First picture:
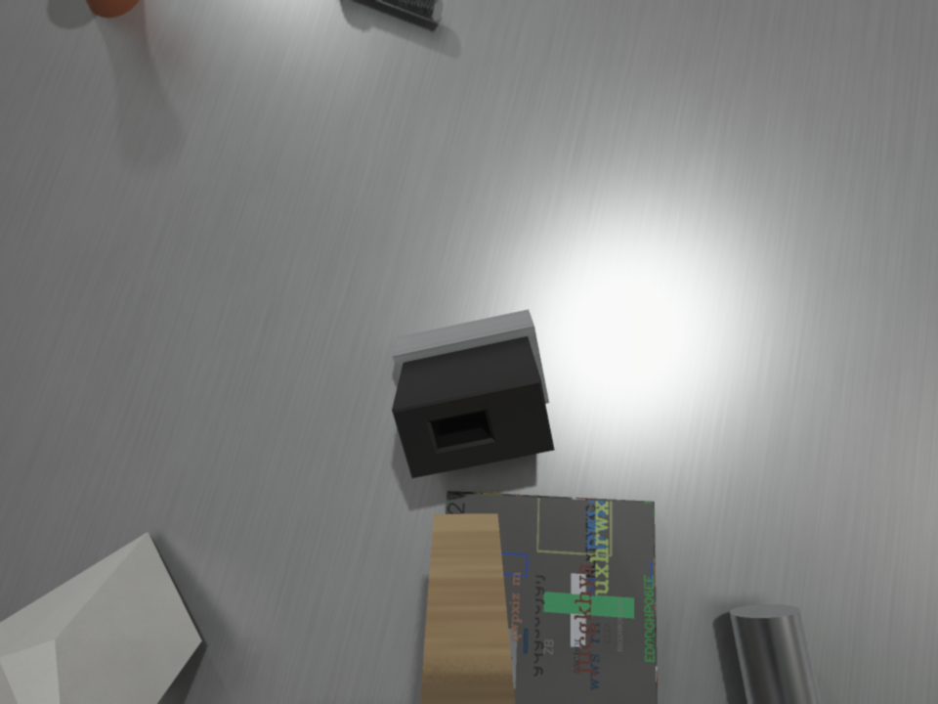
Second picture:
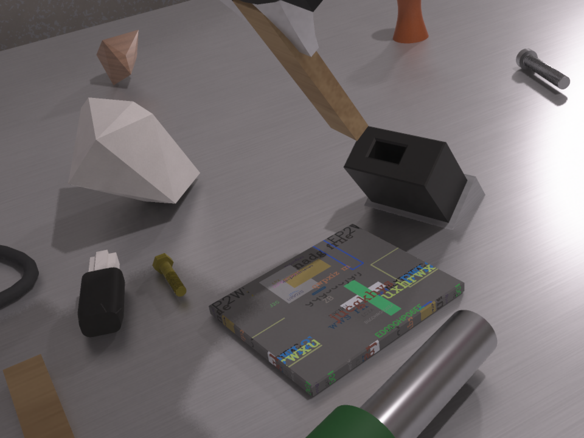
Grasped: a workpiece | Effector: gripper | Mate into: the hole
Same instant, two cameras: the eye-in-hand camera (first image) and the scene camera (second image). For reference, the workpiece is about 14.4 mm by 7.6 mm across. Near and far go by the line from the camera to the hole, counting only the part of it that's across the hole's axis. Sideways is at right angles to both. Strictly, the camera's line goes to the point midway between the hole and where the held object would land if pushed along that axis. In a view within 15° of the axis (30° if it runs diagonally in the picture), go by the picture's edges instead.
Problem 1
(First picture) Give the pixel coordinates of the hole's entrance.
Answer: x=461, y=431

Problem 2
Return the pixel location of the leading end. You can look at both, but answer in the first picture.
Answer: x=465, y=527

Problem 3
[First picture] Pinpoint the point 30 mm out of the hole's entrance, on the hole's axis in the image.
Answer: x=461, y=494

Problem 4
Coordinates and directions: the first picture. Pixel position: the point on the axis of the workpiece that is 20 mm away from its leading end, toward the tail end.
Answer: x=466, y=590

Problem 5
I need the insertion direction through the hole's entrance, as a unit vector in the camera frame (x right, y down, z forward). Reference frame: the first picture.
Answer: [-0.01, -0.35, 0.94]

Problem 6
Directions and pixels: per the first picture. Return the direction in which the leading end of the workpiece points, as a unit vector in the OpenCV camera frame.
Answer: [-0.01, -0.35, 0.94]

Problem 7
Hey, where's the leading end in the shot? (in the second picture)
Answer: x=349, y=127

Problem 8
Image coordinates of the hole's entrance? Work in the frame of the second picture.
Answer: x=386, y=151

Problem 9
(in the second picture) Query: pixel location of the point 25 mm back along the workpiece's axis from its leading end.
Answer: x=323, y=92

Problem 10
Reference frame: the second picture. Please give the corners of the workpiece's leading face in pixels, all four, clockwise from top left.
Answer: x=342, y=113, x=368, y=125, x=357, y=141, x=331, y=128

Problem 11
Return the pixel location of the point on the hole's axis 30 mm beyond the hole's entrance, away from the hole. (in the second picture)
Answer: x=360, y=114

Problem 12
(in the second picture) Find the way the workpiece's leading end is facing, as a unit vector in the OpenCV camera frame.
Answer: [0.44, 0.42, 0.79]

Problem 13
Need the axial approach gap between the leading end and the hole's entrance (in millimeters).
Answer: 32.1

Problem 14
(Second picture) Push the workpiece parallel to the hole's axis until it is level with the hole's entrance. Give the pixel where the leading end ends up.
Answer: x=378, y=165

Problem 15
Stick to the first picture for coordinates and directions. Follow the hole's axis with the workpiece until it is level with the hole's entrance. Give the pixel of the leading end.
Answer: x=464, y=455

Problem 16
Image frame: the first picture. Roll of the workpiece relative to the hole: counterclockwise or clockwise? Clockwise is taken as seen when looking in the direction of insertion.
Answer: clockwise

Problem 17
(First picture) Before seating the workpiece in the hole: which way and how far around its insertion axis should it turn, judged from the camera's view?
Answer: counterclockwise 13°

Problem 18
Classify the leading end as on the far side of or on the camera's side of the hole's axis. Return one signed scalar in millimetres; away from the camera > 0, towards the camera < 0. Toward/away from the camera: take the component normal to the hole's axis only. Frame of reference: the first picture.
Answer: 7.4

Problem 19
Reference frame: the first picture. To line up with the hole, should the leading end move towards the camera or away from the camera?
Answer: towards

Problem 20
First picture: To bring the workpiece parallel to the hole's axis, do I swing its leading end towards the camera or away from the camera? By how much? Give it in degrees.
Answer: 0°

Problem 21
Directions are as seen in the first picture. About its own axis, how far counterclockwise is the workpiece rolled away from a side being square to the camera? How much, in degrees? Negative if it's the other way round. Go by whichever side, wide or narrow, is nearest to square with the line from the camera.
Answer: 0

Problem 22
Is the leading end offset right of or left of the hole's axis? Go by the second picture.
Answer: left
